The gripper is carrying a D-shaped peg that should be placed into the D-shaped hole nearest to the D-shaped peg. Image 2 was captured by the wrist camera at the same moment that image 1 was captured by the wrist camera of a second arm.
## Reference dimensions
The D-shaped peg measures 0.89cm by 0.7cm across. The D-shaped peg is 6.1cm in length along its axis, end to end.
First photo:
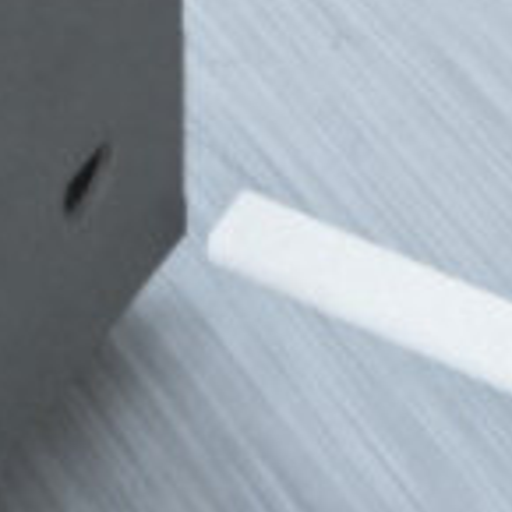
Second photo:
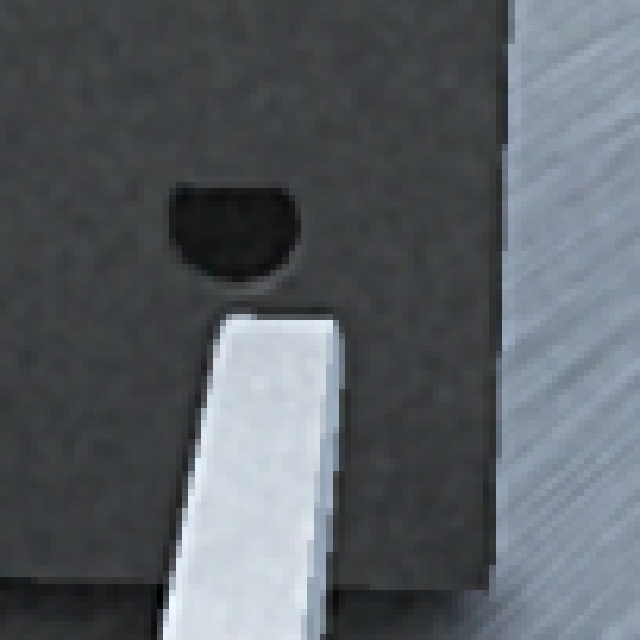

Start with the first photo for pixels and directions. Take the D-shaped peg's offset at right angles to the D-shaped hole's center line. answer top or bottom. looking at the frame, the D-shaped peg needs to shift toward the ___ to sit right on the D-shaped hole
bottom
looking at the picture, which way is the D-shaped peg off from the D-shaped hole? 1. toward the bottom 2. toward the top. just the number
2
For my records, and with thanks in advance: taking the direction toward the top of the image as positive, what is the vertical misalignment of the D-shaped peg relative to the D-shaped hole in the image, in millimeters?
+2 mm
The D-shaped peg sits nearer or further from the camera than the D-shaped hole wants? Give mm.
Further, 5 mm.
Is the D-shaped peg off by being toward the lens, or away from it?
Away from the lens, 5 mm.
